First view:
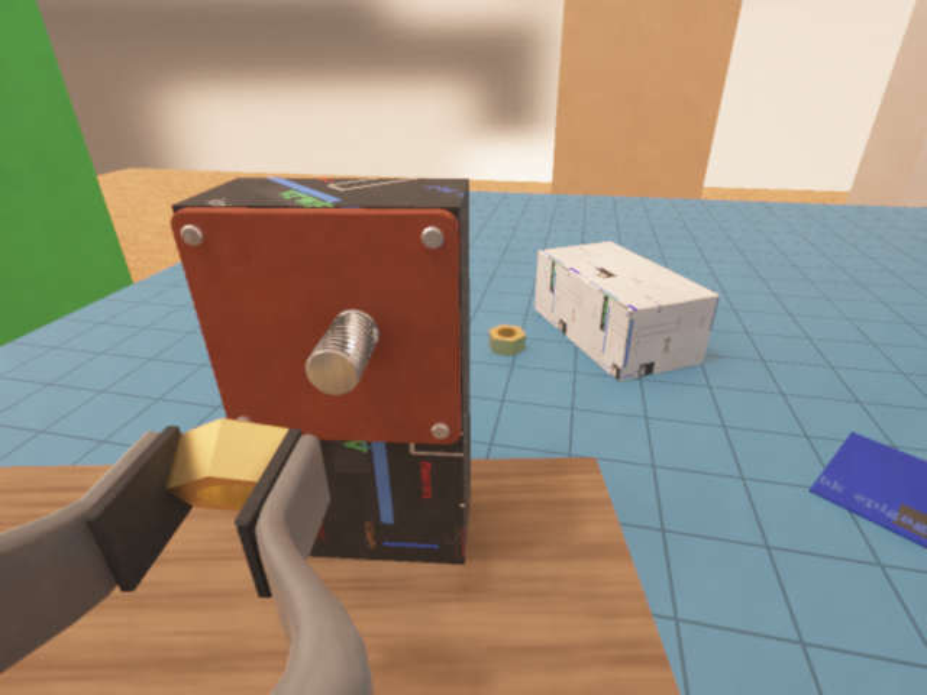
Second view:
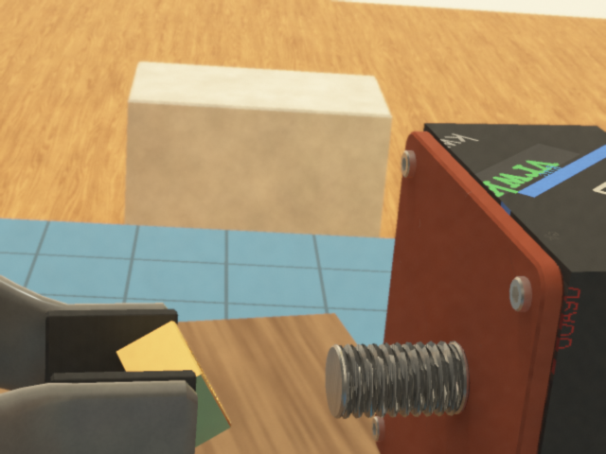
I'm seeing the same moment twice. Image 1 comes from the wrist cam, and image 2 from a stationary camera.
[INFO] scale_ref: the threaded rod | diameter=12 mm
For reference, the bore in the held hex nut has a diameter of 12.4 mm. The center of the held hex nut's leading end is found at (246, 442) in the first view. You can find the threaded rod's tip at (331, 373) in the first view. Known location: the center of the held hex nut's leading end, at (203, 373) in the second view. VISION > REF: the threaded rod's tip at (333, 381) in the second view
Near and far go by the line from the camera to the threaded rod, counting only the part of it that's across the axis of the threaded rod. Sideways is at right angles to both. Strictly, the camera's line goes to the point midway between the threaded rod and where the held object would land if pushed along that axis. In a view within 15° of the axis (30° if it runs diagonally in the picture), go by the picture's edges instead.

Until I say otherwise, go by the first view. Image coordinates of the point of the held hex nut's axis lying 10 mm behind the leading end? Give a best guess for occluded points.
(236, 495)
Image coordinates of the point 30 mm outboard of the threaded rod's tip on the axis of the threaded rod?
(277, 470)
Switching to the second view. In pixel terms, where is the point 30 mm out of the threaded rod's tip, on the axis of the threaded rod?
(140, 387)
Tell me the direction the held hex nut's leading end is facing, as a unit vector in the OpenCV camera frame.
[0.87, -0.48, 0.11]
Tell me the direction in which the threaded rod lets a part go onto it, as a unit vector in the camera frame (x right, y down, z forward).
[0.98, 0.00, 0.22]
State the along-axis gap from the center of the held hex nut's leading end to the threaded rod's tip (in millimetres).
19 mm
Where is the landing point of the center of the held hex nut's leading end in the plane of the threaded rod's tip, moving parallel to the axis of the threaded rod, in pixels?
(316, 369)
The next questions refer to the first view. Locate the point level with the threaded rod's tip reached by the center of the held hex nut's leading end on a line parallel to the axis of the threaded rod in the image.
(284, 387)
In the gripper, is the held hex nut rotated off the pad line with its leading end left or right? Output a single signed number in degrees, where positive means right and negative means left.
-5.0
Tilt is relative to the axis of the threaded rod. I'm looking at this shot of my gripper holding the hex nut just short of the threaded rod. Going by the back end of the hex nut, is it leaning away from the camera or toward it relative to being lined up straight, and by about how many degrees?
Away from the camera, 21.0°
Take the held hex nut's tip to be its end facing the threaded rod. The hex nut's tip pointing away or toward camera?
toward
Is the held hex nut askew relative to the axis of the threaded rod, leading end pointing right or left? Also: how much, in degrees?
left, 20.6 deg
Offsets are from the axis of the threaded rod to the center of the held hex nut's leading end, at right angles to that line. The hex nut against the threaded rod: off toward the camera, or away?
away
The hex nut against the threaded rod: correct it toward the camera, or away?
toward the camera
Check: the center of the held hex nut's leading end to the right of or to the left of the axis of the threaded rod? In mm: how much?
left, 7 mm
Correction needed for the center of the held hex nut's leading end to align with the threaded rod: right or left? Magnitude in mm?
right, 7 mm
